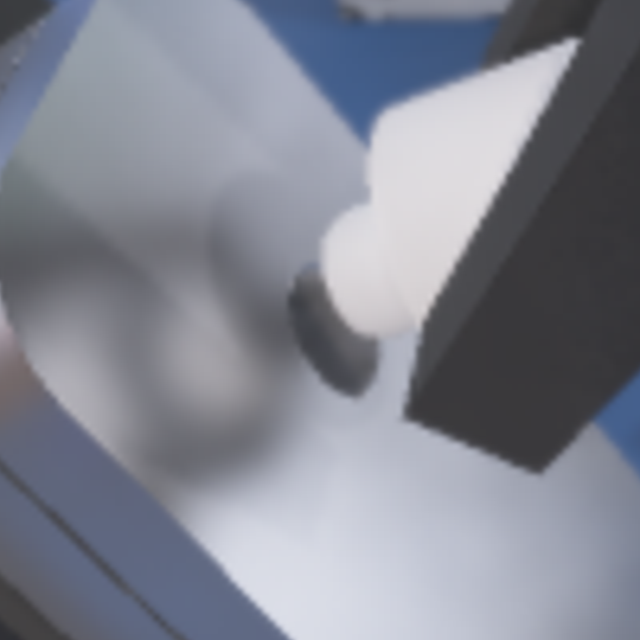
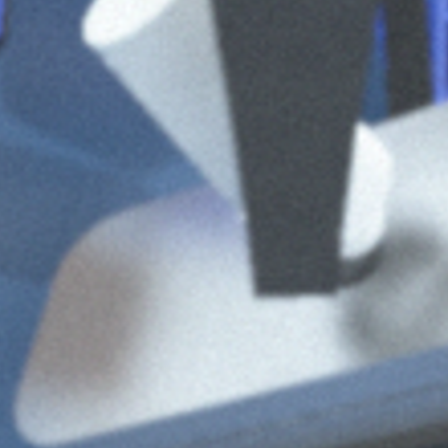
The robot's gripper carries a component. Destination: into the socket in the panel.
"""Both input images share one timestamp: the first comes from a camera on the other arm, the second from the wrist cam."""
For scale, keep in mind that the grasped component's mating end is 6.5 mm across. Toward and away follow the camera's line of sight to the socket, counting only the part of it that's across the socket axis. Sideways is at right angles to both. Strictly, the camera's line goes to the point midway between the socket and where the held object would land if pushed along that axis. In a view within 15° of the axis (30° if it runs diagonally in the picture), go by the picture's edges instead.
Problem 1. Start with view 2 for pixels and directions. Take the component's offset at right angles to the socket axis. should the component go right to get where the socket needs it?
no
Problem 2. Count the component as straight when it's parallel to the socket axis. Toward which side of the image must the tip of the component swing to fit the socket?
Left
